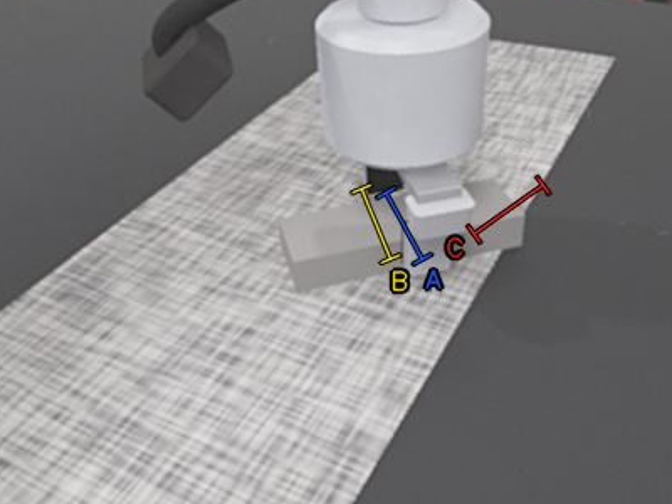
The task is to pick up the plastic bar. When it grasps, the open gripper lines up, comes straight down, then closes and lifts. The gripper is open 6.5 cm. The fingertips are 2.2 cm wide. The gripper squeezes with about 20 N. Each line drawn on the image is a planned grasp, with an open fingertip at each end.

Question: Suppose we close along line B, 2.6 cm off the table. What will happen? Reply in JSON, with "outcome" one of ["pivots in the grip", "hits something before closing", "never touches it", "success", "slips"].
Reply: {"outcome": "never touches it"}
